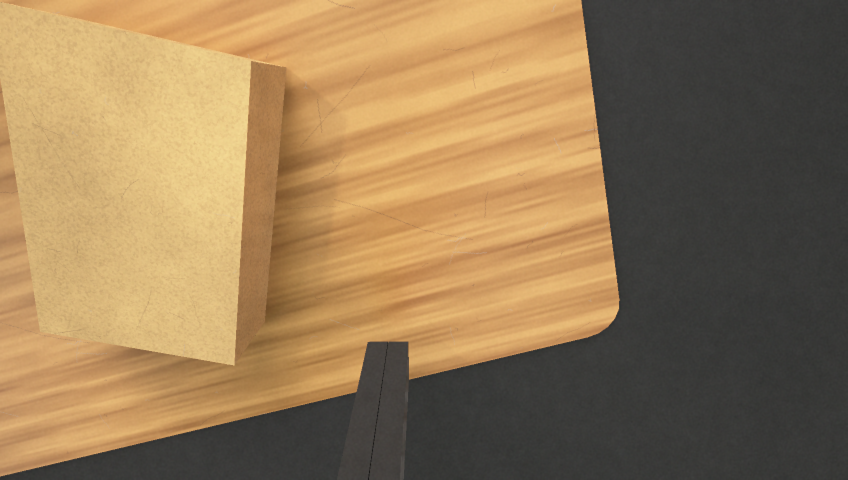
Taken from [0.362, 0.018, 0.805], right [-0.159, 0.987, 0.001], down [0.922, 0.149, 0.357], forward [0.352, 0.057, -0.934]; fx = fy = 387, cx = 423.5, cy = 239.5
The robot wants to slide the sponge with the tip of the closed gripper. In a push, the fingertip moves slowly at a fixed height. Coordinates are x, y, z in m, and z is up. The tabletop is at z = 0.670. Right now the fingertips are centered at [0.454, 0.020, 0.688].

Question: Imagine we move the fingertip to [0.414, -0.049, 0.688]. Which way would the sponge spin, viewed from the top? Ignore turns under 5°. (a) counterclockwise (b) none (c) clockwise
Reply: b

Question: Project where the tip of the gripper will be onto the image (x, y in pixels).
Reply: [191, 227]

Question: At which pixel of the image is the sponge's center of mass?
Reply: [161, 201]

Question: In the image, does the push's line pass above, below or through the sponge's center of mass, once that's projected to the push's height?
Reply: Through it

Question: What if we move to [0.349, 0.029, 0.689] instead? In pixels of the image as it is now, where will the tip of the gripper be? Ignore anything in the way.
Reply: [472, 48]

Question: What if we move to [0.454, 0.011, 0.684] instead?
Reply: [367, 349]

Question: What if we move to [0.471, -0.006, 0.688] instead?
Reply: [316, 386]

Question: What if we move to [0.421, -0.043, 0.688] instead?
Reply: [212, 250]

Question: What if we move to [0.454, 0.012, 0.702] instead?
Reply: [361, 382]
